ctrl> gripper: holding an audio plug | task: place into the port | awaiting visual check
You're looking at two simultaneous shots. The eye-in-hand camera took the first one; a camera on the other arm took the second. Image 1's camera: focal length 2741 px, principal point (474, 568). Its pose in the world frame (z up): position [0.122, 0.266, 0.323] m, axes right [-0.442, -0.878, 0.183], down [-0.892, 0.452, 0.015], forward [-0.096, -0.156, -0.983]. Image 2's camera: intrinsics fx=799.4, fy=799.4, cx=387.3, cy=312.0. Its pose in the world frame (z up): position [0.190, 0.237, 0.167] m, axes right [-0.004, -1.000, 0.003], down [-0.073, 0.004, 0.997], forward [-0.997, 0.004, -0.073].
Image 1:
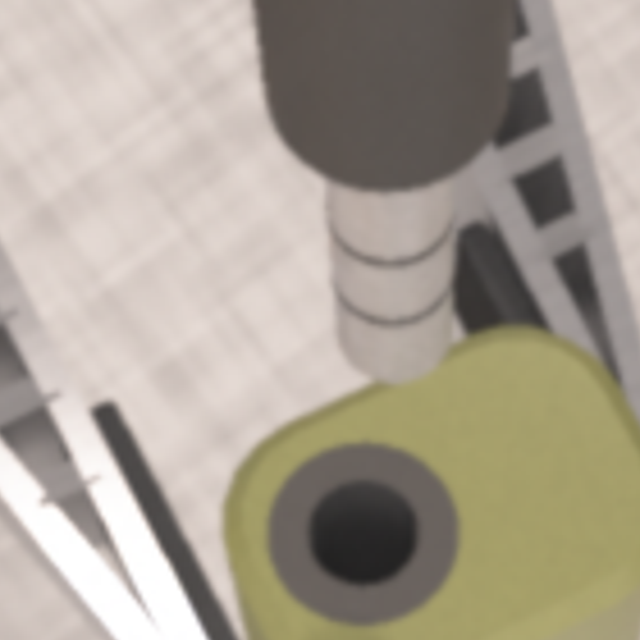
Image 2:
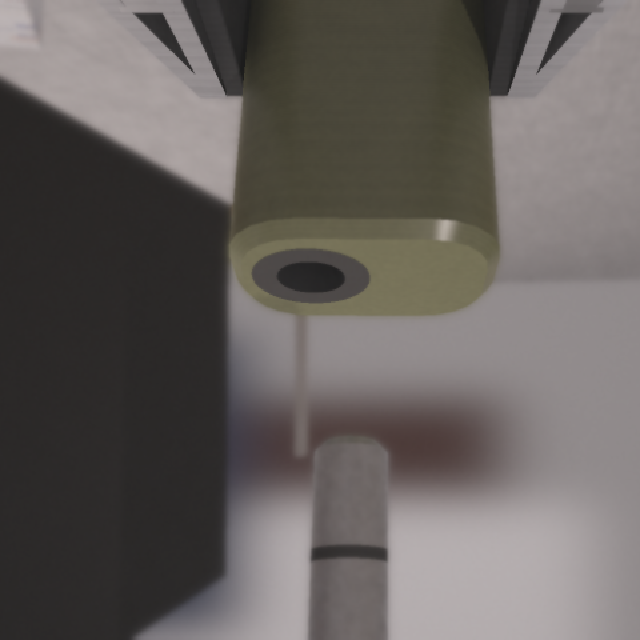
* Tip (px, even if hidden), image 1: (394, 335)
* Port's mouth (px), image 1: (363, 533)
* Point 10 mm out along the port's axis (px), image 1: (359, 478)
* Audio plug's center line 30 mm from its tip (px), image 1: (386, 80)
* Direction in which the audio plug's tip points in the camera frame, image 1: [-0.02, 0.30, 0.95]
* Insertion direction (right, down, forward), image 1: [-0.02, 0.30, 0.95]
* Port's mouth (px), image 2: (311, 277)
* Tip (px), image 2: (351, 442)
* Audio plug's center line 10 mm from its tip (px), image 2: (349, 563)
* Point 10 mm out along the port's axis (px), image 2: (307, 371)
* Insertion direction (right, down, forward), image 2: [0.00, -0.91, 0.42]
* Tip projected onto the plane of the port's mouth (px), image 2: (354, 258)
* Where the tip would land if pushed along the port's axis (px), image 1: (397, 446)

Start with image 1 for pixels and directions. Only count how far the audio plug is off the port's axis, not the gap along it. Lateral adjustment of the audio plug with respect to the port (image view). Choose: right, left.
Left

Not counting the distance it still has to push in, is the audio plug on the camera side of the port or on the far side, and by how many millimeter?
On the far side, 5 mm.

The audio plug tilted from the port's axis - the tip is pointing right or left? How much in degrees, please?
0.0 degrees

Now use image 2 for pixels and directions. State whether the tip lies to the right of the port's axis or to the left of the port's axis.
Right

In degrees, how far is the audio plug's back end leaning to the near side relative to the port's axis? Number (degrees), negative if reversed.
0.0

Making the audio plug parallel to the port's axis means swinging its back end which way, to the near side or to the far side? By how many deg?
0.0 degrees
